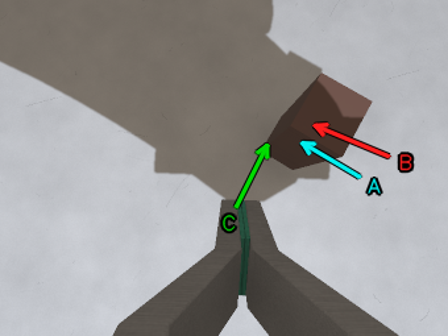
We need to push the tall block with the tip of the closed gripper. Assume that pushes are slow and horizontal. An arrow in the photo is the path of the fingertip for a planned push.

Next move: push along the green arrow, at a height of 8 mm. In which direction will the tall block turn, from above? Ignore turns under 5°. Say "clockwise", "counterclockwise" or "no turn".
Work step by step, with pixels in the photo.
The push goes from (236, 206) to (267, 145).
In the photo, it goes mostly up.
The center of mass is at (303, 131). Projected to the push's height, it's at (289, 141).
The push's line passes left of the center of mass.
Pushing up, left of the center of mass, turns it clockwise.
Answer: clockwise
